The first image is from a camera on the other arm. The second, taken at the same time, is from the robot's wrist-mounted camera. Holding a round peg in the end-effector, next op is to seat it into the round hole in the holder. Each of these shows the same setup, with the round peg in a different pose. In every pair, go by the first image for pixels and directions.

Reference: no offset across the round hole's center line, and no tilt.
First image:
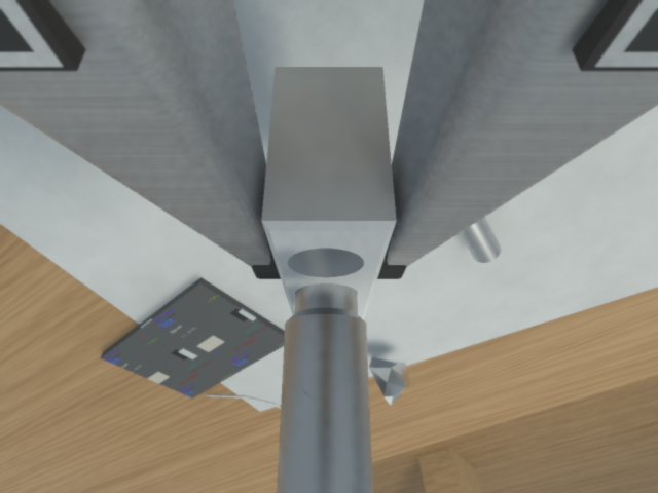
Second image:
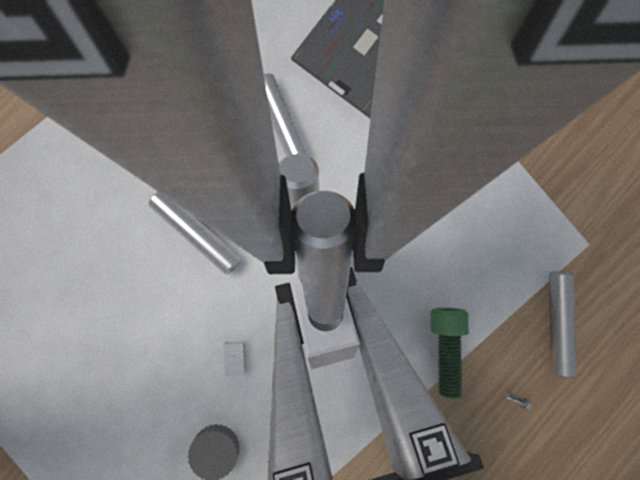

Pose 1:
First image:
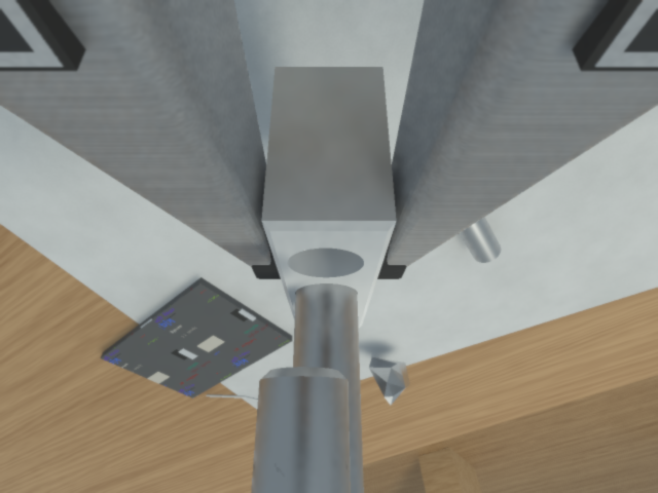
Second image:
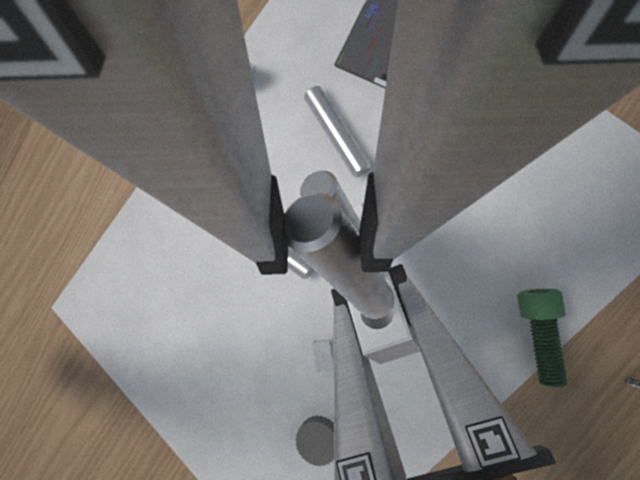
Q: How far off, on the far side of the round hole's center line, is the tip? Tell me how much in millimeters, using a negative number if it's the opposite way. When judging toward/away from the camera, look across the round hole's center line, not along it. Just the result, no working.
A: -2

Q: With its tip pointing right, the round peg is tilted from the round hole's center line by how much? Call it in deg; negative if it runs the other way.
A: 0

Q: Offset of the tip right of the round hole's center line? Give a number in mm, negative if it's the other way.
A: -5

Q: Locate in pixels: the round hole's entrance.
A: [325, 264]

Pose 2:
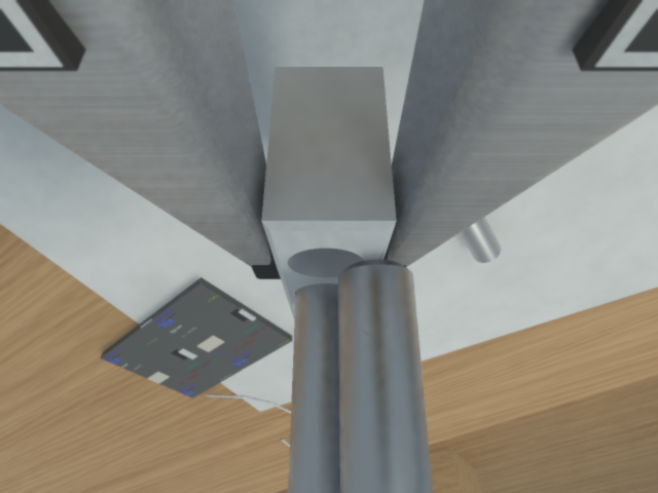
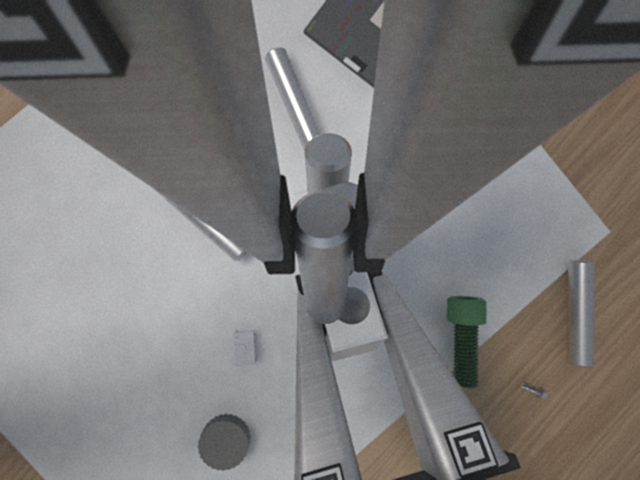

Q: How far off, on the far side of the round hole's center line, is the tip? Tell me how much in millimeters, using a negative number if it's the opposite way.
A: 3

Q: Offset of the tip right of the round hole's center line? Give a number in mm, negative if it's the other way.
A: 12

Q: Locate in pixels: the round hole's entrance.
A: [325, 264]
